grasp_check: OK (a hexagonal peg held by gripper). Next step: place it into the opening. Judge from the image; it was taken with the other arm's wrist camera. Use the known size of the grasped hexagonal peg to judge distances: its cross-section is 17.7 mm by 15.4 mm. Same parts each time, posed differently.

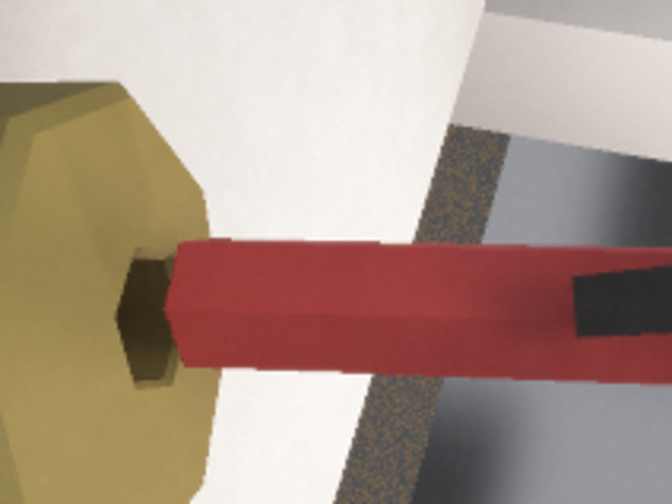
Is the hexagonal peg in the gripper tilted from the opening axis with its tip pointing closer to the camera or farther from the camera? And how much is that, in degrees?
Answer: Farther, 2 deg
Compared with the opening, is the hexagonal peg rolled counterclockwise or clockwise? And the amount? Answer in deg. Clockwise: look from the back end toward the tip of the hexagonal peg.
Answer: Counterclockwise, 8 deg
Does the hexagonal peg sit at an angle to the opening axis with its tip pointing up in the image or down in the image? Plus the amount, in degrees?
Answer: Up, 2 deg

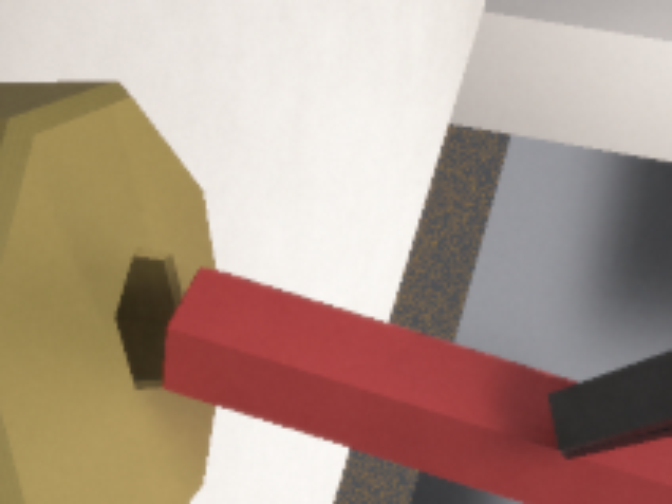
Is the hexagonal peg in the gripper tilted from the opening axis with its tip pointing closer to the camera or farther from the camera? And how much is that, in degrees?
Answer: Closer, 3 deg
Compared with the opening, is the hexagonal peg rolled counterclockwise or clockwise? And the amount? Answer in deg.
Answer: Clockwise, 1 deg
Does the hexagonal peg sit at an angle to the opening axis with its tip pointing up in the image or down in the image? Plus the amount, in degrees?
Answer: Up, 17 deg
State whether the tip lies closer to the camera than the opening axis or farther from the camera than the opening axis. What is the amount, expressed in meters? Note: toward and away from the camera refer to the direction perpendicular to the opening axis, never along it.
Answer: Closer, 0.0020 m

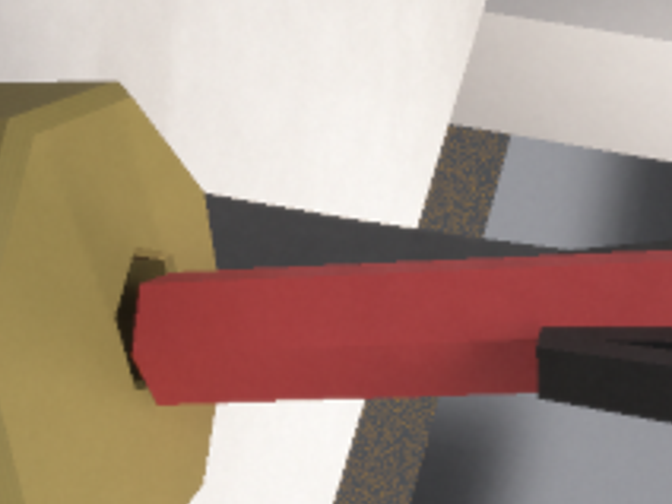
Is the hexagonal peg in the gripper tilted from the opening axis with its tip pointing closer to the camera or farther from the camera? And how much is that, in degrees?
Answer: 0 deg
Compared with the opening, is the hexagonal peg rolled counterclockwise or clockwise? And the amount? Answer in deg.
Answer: Counterclockwise, 13 deg
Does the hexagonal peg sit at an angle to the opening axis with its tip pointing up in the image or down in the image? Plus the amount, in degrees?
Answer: Down, 2 deg
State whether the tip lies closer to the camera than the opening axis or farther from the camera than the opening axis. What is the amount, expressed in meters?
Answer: Farther, 0.0009 m

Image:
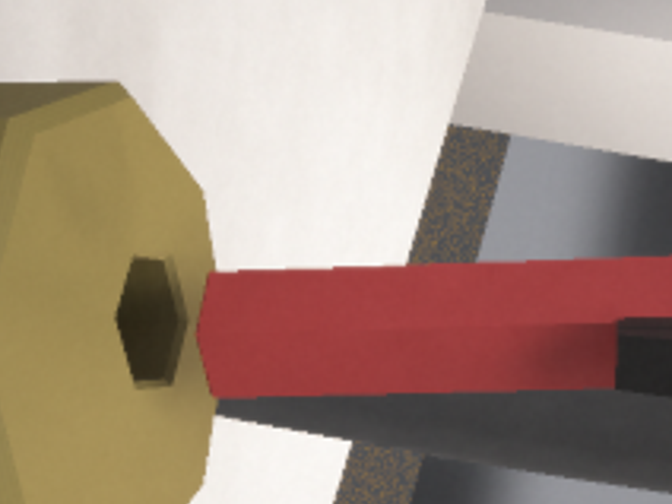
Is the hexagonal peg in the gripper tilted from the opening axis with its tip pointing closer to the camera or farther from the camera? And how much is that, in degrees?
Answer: Closer, 1 deg
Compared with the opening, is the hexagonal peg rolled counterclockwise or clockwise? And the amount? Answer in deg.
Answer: 0 deg
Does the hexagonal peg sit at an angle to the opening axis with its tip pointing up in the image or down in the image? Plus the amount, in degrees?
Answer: Down, 2 deg
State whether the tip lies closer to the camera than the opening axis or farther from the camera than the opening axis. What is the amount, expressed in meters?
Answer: Closer, 0.0003 m

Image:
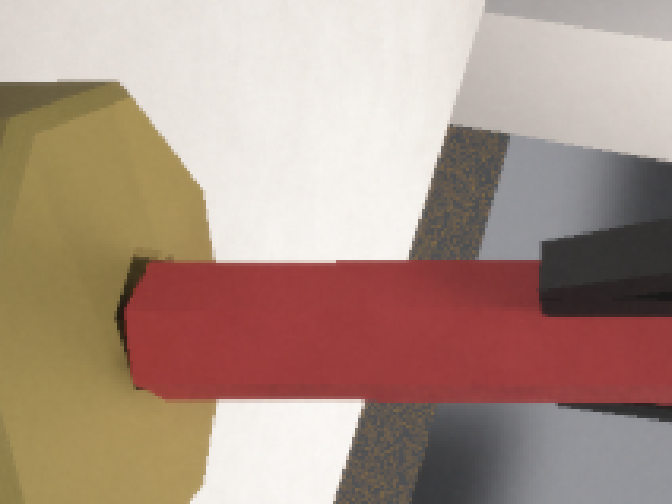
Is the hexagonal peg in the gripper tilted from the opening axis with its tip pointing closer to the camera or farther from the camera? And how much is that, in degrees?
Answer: 0 deg
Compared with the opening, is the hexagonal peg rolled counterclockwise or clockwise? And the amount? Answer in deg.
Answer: Clockwise, 17 deg
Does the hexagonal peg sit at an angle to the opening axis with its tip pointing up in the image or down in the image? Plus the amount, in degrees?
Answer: 0 deg
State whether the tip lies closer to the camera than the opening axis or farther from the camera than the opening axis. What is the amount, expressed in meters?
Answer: Closer, 0.0014 m
